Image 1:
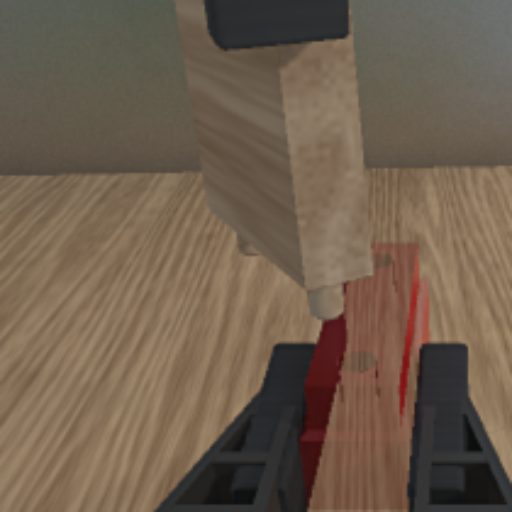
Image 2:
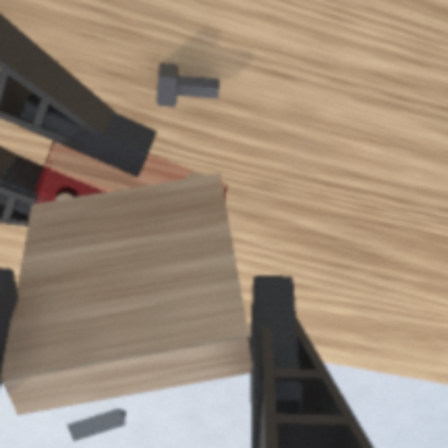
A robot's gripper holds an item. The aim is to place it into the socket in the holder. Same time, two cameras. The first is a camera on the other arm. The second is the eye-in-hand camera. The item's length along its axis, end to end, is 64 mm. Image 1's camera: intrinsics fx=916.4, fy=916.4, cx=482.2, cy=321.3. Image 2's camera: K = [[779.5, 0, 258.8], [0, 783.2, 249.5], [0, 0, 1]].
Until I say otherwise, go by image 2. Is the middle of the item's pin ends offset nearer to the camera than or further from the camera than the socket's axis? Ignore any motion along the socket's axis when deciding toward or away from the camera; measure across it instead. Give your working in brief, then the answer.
Image 2: tip at [130, 190], socket at [127, 218]
Image 1: tip at [287, 280], socket at [368, 305]
Let g be the gap along the axis, d the offset away from image 2's camera, and s the offset to the right in image 2
s ≈ -0.7 mm
In image 2 it looks -7.0 mm out along the axis: 0.56 g + 0.83 d = -7.0
In image 1 it looks 4.9 mm out along the axis: 0.86 g + 0.5 s = 4.9
Solving: g = 6.1 mm, d = -12.6 mm
So: nearer

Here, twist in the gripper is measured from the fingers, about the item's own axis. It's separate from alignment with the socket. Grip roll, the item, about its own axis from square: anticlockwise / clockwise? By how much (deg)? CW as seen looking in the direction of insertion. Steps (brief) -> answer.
Across its tip, its midline runs from [56, 203] to [205, 177]
Square in the fingers, that would run from [53, 192] to [206, 187]
So it's rolled about 9° anticlockwise
So: anticlockwise, 9°

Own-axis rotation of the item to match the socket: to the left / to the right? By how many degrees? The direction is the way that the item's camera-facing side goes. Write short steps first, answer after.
Across its tip, its midline runs from [56, 203] to [205, 177]
Matched to the socket, that would run from [56, 167] to [200, 212]
So it's rolled about 32° to the left
So: right, 32°

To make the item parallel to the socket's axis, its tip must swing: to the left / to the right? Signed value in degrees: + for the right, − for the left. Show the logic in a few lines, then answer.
Tip at [130, 190]
50 mm back along its center line: [131, 324]
If it were straight, that would be at [100, 321]
The difference has a component of 31.0 px to the right
At about 5.09 px/mm, that's 31.0 / 5.09 = 6.1 mm
Its back end leans asin(6.1 / 50) = 7° that way, so its tip points to the left
So: +7

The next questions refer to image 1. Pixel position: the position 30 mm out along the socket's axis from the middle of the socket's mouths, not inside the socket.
[355, 133]

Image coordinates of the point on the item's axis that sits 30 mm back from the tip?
[263, 92]

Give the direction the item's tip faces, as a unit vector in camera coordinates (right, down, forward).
[0.03, 0.91, 0.42]

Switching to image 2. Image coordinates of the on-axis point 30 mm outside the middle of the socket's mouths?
[110, 288]

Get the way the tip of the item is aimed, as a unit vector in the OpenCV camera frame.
[-0.13, -0.59, 0.79]

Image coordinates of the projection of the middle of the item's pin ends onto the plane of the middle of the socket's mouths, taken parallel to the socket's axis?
[133, 177]

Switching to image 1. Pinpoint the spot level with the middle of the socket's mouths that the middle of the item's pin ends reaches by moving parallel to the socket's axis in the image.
[291, 313]

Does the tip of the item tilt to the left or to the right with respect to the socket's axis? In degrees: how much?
0°
